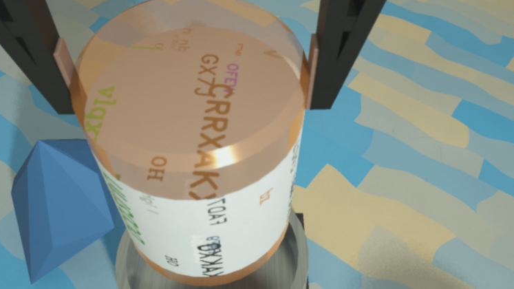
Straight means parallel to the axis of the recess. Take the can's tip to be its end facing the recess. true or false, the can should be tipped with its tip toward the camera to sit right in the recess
true

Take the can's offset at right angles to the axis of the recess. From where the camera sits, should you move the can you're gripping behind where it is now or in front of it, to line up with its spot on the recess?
In front

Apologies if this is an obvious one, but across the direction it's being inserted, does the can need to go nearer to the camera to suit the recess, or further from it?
nearer

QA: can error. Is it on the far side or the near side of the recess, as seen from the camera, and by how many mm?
Far side, 1.3 mm
